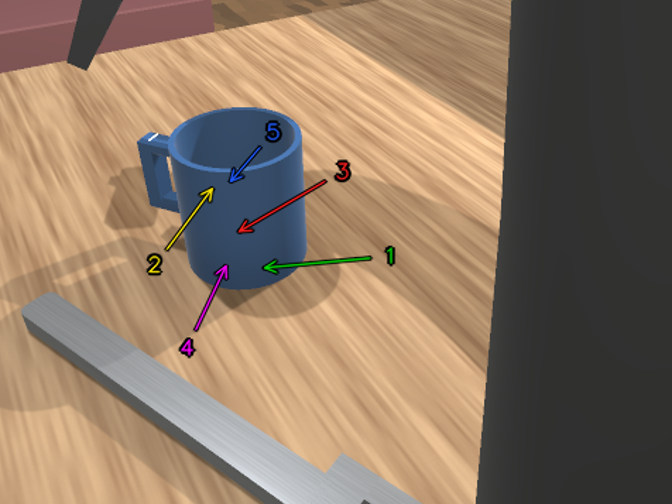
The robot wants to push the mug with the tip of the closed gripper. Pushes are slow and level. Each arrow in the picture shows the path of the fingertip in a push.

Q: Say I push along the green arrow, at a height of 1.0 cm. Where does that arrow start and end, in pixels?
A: From (370, 258) to (264, 267)

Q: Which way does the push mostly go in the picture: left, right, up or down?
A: left

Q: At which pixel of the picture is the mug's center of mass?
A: (234, 202)

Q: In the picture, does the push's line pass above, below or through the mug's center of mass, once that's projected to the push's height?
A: Below it

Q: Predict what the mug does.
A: It slides, and turns clockwise by about 20° (seen from above).
